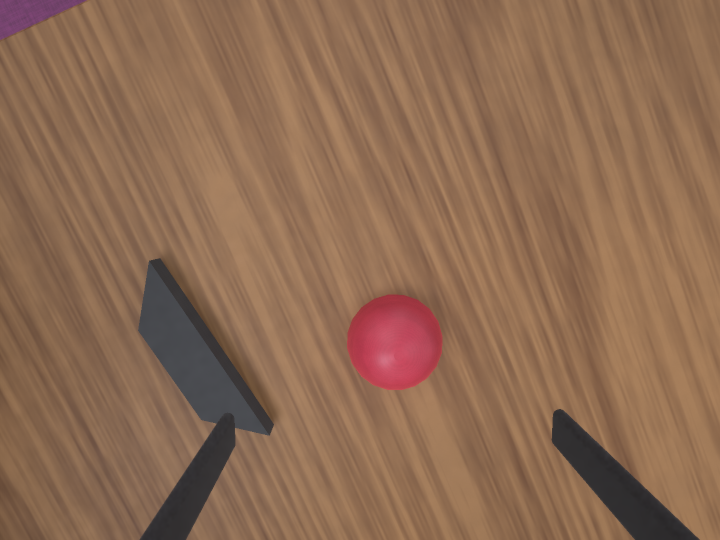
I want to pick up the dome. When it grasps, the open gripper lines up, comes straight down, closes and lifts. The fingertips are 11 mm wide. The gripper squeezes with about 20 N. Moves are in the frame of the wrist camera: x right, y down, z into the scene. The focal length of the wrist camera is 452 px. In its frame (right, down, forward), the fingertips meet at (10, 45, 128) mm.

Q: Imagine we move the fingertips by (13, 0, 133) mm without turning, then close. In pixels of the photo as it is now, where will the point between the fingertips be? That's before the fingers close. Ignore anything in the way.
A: (399, 347)

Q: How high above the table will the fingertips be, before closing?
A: 7 mm

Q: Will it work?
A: Yes
